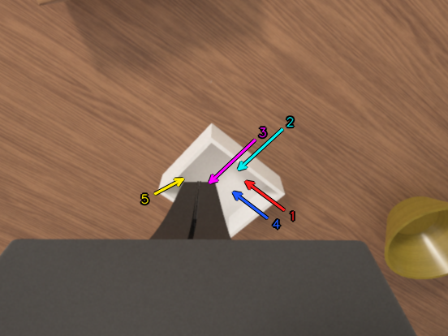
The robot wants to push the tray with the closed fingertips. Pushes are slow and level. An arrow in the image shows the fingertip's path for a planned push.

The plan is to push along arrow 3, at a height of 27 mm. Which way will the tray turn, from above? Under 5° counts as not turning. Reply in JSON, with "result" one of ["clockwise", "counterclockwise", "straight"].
{"result": "counterclockwise"}
